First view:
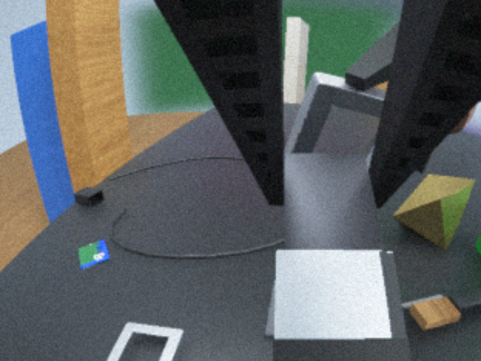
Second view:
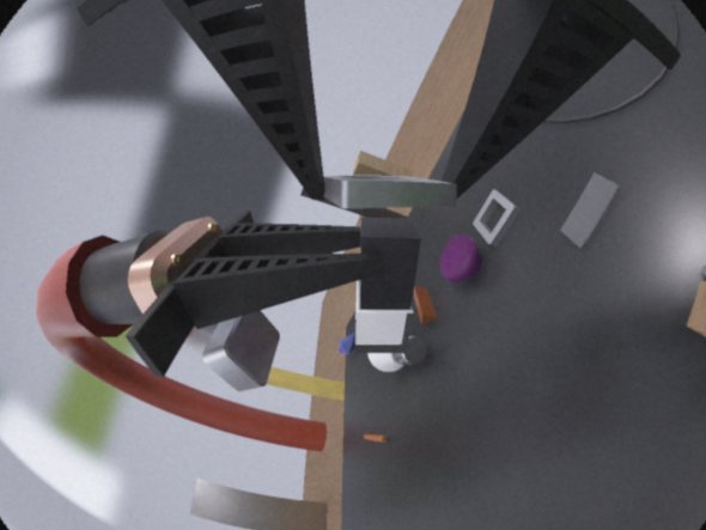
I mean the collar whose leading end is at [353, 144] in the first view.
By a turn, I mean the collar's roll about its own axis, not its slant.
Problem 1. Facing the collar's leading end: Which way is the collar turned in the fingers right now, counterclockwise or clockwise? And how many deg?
clockwise, 17°
